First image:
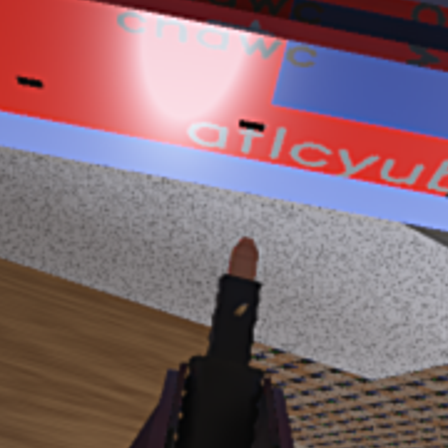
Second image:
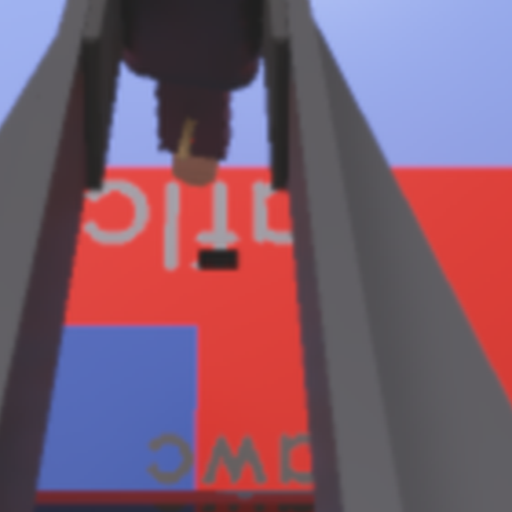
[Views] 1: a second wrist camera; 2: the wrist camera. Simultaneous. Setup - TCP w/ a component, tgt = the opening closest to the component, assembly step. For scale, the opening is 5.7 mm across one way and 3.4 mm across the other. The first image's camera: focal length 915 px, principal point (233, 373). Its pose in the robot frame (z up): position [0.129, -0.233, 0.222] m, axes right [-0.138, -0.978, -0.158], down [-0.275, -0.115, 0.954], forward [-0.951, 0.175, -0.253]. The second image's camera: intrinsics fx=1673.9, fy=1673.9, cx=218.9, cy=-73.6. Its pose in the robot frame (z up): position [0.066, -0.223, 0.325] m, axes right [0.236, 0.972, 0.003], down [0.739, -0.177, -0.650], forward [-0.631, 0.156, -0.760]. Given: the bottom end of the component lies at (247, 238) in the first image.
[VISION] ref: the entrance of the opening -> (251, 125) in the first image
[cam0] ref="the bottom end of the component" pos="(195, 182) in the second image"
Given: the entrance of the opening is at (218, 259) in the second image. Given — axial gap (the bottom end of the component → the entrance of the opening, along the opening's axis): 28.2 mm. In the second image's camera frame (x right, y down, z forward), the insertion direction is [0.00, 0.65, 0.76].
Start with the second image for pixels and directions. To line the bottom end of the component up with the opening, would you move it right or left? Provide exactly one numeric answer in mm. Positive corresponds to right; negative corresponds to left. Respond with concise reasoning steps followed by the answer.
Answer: Leading end at (195, 182), opening at (218, 259)
Gap along the axis ≈ 28.2 mm
Pushed straight in, it lands at (197, 293)
Its miss has a component of 21.3 px left
Scale that way ≈ 7.32 px/mm
Offset = 21.3 / 7.32 = 2.9 mm
=> 2.9

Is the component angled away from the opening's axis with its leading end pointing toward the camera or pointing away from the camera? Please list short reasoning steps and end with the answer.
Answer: If it were straight, the component would be seen about 32° from end-on
It's seen about 30° from end-on
Its rear end leans 32 - 30 = 2° toward the camera, so its leading end points away from the camera
=> away

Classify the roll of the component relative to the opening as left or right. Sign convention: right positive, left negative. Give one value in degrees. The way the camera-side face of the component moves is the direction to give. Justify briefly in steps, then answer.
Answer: Across its leading end, its midline runs from (186, 180) to (204, 183)
Matched to the opening, that would run from (186, 182) to (204, 182)
So it's rolled about 10° left
=> -10

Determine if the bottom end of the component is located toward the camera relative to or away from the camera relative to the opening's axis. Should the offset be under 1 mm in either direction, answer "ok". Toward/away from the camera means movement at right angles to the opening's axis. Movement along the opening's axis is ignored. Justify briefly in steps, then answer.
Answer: The second image: leading end at (195, 182), opening at (218, 259)
The first image: leading end at (247, 238), opening at (251, 125)
Let g be the gap along the axis, d the offset away from the second image's camera, and s the offset to the right in the second image
s ≈ -2.9 mm
In the second image it looks 9.4 mm out along the axis: 0.49 g + 0.87 d + 0.01 s = 9.4
In the first image it looks 22.0 mm out along the axis: 0.87 g + 0.5 d - 0.01 s = 22.0
Solving: g = 28.1 mm, d = -5.0 mm
=> toward

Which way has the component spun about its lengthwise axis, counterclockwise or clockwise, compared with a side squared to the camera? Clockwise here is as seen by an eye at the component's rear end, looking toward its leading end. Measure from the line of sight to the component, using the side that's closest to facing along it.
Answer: clockwise

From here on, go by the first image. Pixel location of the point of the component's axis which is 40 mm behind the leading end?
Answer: (216, 427)

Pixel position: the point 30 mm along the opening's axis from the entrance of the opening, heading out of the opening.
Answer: (229, 252)

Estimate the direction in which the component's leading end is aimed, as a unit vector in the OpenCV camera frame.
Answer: [0.15, -0.95, 0.28]

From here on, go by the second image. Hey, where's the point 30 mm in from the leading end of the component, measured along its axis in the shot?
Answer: (192, 41)

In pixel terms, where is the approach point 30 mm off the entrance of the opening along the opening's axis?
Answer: (219, 139)

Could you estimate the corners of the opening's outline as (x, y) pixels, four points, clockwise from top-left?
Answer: (197, 248), (239, 248), (239, 271), (197, 271)

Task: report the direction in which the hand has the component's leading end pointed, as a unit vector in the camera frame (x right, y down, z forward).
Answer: [0.00, 0.63, 0.78]

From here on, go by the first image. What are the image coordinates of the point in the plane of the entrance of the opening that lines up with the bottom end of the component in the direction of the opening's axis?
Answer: (267, 116)

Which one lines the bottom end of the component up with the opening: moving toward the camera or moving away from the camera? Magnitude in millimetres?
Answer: away, 5.0 mm

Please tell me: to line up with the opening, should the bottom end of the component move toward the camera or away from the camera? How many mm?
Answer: away, 5.0 mm
